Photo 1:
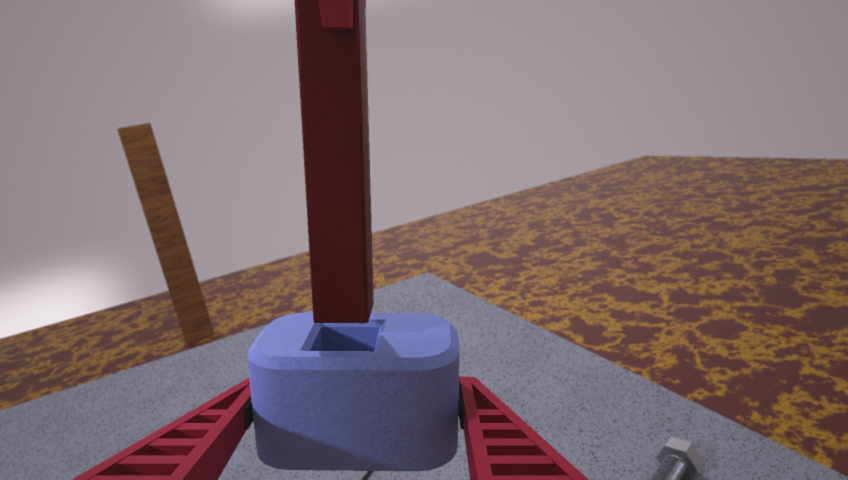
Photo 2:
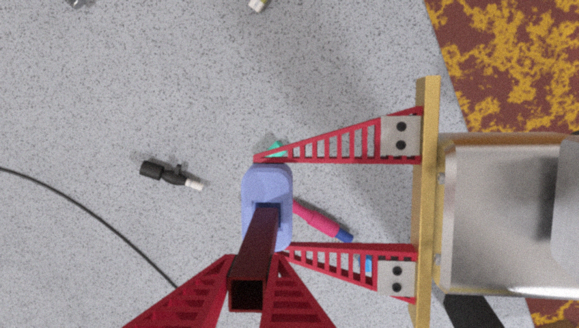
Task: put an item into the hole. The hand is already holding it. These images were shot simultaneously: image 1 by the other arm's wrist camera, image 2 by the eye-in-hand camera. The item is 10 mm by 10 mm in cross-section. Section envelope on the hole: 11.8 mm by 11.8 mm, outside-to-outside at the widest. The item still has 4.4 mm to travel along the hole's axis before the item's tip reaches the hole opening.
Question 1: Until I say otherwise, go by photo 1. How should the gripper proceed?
It's lined up and straight, so guide it straight in.
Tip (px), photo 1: x=344, y=312
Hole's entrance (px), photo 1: x=345, y=334
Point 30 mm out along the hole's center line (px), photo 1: x=338, y=176
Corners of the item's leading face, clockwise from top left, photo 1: x=323, y=302, x=374, y=302, x=368, y=323, x=312, y=322
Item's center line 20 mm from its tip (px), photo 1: x=340, y=207
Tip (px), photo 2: x=266, y=218
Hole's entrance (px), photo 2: x=267, y=215
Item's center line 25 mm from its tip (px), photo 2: x=261, y=239
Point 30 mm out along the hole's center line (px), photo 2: x=261, y=239
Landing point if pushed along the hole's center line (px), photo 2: x=267, y=215
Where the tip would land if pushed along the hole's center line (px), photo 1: x=345, y=334
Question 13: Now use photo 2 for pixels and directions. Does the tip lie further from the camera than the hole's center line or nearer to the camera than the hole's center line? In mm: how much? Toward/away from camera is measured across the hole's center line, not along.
0 mm
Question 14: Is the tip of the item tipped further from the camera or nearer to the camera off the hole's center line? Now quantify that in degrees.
0.0 degrees
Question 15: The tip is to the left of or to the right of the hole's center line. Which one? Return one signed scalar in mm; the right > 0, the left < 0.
0
